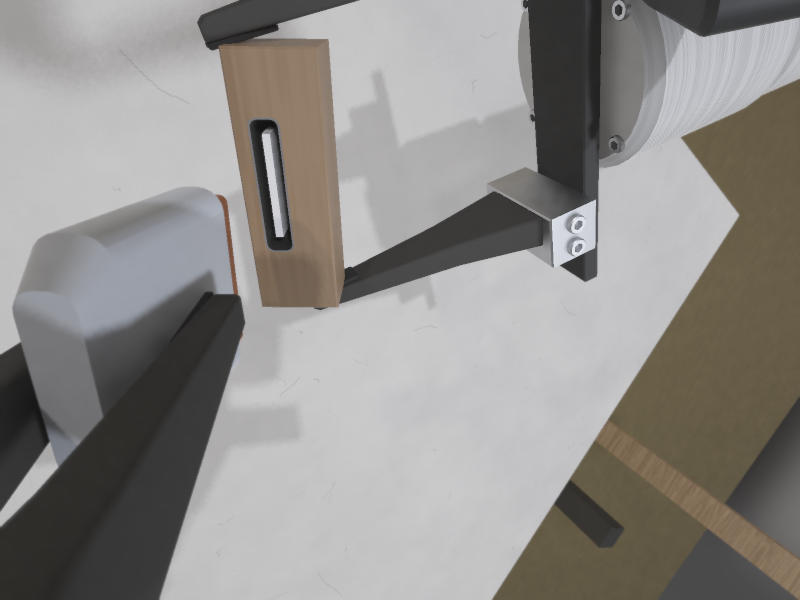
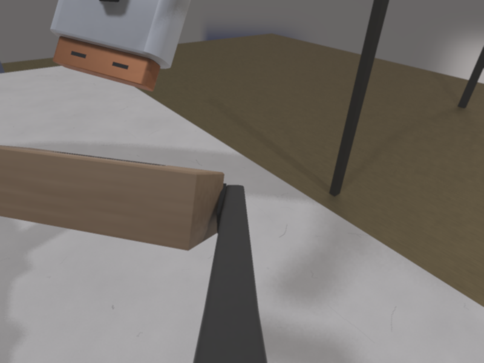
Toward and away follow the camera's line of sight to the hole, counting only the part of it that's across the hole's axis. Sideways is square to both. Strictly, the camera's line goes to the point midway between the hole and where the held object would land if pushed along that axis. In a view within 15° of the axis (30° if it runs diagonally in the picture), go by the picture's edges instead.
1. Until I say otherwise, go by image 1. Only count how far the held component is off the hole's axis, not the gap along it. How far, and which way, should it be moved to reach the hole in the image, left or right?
6.1 mm right
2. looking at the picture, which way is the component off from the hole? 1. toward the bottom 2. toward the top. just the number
1
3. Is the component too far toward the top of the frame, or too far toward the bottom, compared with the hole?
Too far toward the bottom
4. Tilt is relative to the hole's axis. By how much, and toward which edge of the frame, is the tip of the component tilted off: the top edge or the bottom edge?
10.0° toward the bottom edge
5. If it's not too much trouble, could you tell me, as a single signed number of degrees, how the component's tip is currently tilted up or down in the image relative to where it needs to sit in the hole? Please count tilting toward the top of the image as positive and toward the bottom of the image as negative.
-10.0°
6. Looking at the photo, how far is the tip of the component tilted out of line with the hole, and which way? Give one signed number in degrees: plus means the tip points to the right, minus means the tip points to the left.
3.3°
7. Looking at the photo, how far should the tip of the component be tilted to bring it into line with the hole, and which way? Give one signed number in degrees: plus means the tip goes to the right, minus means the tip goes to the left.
-3.3°
